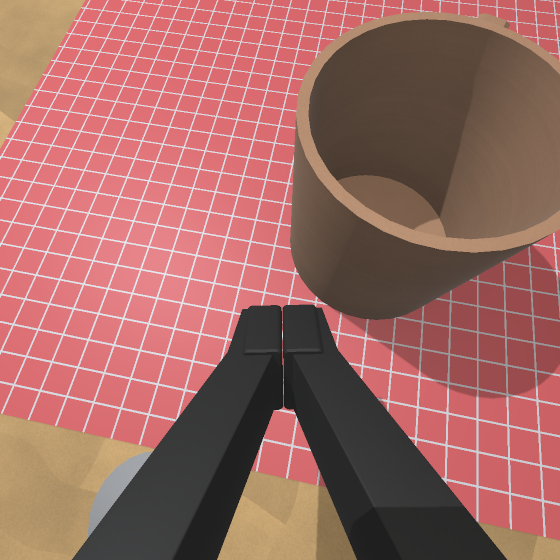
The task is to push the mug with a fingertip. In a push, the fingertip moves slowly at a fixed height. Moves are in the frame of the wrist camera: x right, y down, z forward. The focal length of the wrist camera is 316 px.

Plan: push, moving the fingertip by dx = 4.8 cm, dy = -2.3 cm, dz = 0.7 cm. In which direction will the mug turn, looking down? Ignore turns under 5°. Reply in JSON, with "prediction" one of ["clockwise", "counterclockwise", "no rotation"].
{"prediction": "counterclockwise"}
